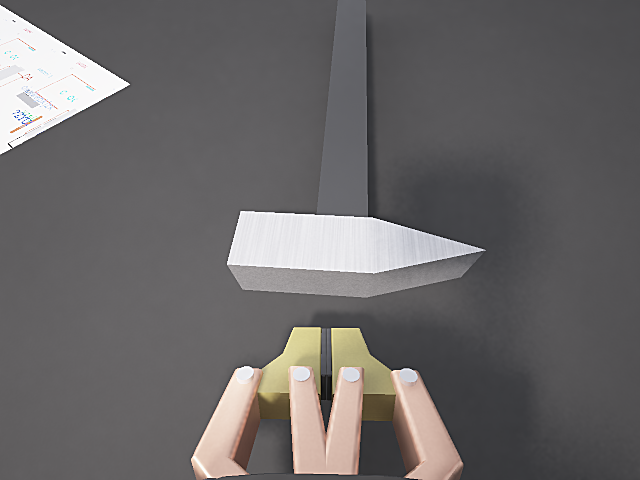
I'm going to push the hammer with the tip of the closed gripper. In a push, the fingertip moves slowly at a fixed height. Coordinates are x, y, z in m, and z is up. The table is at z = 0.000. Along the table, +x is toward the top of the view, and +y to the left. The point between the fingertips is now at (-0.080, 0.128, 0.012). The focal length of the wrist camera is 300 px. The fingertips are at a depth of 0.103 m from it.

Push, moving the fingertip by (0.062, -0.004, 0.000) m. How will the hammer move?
It slides along with almost no turn.
